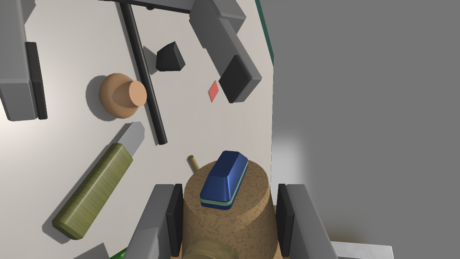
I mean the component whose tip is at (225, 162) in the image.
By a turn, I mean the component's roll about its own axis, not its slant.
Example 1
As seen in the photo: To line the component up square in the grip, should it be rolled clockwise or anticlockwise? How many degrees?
anticlockwise, 16°
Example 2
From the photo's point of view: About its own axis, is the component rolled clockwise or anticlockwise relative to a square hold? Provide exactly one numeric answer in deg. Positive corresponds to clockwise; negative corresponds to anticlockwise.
16
